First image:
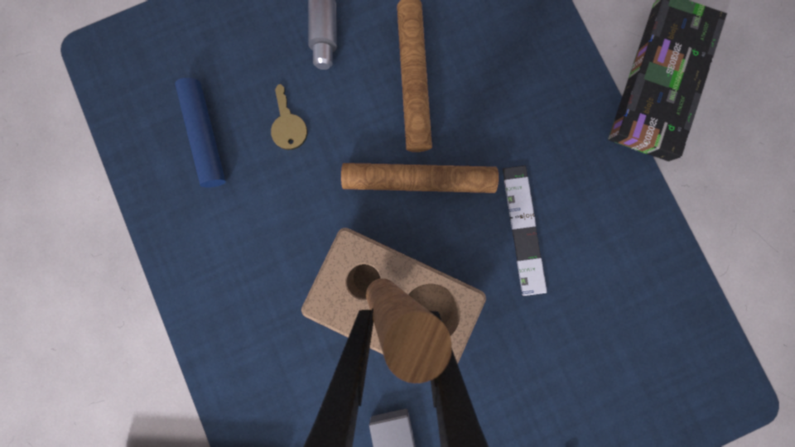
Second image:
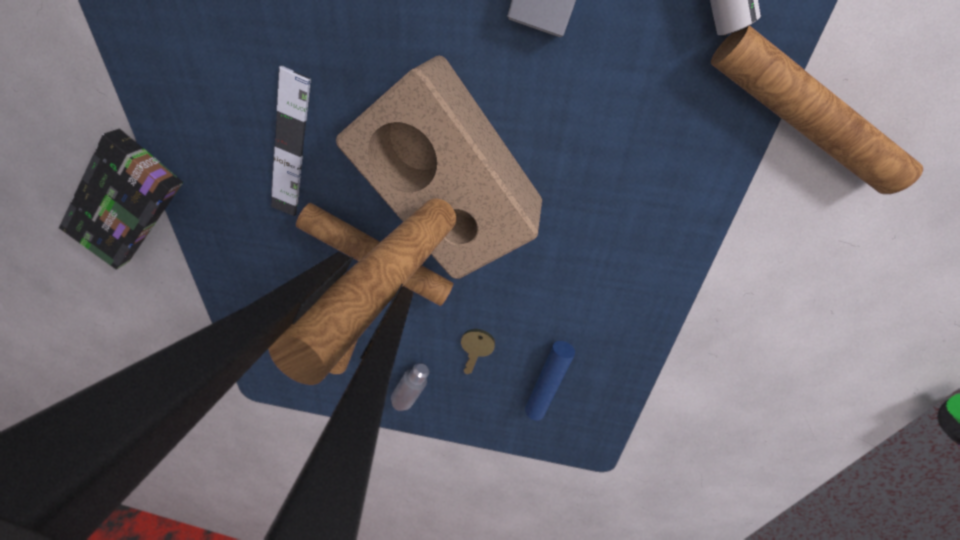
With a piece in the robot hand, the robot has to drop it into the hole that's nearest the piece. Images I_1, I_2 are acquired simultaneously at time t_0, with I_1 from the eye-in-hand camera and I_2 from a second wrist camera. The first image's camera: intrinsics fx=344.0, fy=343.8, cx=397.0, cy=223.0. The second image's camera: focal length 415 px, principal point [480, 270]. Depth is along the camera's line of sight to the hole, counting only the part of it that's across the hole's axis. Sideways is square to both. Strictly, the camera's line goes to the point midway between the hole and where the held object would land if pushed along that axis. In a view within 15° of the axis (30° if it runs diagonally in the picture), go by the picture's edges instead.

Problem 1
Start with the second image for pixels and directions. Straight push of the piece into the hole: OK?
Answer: Not yet. Tilt the piece's rear end 8° right, pivoting on its tip. Move the piece 10.4 mm right and 6.3 mm to the far side. Then push it straight in.

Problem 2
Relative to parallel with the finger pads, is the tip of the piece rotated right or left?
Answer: Right
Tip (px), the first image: [382, 294]
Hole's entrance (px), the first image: [363, 281]
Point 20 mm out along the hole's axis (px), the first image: [359, 285]
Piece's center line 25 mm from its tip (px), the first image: [387, 301]
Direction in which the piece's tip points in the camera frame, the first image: [-0.13, 0.07, 0.99]
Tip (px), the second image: [438, 216]
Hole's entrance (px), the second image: [458, 227]
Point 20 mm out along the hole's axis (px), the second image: [448, 249]
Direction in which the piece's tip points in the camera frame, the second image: [0.29, -0.49, 0.82]
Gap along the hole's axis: 8.9 mm
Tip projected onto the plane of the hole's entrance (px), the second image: [443, 207]
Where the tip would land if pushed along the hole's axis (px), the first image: [383, 292]

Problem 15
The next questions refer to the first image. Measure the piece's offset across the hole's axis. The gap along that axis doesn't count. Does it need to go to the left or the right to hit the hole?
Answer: left

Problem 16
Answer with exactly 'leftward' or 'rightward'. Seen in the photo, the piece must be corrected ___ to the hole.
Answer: leftward

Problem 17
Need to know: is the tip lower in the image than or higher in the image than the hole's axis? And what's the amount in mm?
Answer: 5.9 mm lower

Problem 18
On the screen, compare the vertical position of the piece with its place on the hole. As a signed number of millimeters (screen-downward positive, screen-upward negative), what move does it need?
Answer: -5.9 mm
